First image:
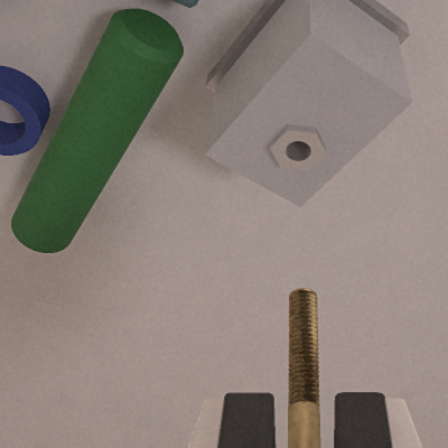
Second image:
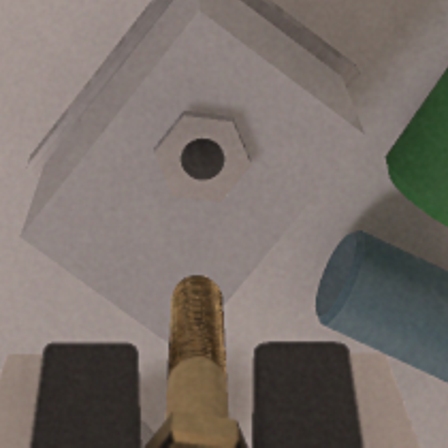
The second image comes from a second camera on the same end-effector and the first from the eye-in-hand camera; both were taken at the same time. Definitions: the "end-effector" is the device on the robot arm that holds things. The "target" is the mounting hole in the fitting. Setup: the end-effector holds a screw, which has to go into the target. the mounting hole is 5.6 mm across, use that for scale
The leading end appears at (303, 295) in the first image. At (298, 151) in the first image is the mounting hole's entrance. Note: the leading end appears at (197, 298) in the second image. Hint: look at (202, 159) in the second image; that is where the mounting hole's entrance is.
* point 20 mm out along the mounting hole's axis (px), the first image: (298, 216)
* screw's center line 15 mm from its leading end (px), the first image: (303, 376)
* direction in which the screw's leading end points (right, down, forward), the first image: [0.01, -0.74, 0.67]
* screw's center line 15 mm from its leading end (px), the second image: (197, 360)
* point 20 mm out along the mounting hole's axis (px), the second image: (203, 220)
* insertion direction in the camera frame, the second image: [0.02, -0.17, 0.99]
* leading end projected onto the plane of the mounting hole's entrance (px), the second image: (196, 160)
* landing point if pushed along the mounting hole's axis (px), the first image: (302, 150)
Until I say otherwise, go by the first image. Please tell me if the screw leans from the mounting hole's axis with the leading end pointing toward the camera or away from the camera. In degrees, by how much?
6 degrees toward
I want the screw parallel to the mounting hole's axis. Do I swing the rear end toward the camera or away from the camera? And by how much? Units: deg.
6 degrees toward
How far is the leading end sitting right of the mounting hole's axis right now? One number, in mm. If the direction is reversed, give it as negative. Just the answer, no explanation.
1
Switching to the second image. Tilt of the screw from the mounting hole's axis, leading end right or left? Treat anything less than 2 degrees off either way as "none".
none
